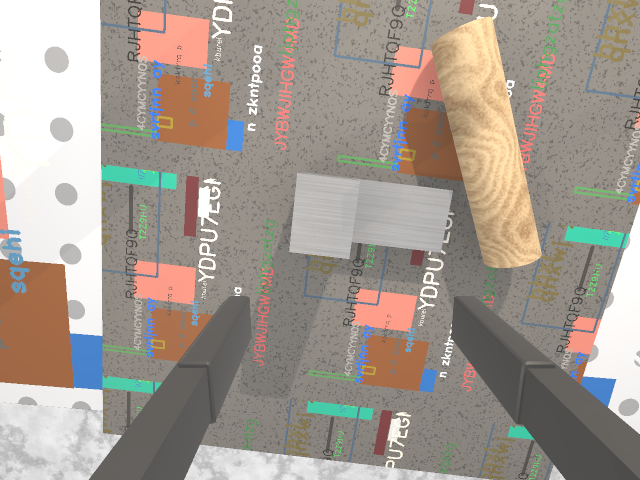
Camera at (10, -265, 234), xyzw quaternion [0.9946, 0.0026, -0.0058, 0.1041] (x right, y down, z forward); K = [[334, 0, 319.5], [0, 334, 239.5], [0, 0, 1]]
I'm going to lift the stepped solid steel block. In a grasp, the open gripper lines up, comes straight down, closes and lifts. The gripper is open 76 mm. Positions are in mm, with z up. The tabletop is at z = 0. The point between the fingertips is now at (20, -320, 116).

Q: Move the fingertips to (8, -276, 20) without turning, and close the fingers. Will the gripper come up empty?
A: No.

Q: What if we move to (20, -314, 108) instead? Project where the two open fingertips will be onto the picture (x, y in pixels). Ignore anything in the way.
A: (254, 295) and (445, 295)

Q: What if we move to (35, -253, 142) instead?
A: (276, 125) and (569, 122)
